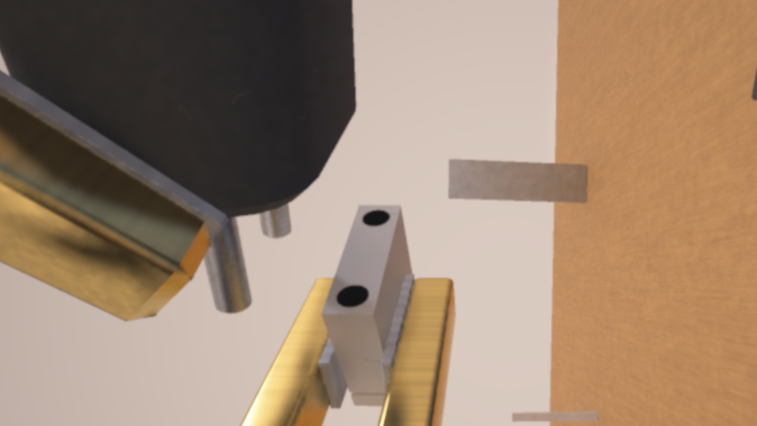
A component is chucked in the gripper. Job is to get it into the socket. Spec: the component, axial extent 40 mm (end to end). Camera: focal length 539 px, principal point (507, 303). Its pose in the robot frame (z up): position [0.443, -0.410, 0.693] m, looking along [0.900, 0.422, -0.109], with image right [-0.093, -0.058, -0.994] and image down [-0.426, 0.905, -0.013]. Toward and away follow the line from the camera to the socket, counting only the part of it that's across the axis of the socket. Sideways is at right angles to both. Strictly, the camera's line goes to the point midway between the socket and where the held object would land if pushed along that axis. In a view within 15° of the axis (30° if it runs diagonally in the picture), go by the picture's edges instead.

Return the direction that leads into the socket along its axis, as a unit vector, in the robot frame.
[0.34, 0.93, -0.09]
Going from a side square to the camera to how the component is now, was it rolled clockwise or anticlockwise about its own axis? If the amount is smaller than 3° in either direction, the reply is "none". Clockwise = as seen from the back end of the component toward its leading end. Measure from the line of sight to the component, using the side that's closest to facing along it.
clockwise
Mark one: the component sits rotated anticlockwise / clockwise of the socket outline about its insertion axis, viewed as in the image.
anticlockwise
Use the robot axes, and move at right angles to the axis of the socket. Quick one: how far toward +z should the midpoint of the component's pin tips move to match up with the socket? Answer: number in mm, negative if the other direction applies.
-13.6
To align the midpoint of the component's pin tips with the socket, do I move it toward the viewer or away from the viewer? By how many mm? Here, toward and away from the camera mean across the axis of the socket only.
1.3 mm away
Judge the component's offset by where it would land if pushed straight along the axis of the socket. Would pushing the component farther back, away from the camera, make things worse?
No
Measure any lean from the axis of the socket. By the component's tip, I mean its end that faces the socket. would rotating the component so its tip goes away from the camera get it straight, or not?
yes
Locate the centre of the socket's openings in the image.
(365, 253)
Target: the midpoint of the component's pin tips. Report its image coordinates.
(257, 266)
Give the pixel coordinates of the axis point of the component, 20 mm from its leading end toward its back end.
(233, 128)
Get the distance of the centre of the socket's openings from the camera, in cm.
8.9 cm
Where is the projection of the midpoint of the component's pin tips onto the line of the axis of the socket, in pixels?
(360, 232)
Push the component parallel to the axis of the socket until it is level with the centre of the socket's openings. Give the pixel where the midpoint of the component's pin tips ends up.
(267, 287)
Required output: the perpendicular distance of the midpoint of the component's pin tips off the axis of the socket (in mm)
15.3
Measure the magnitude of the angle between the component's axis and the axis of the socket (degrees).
12
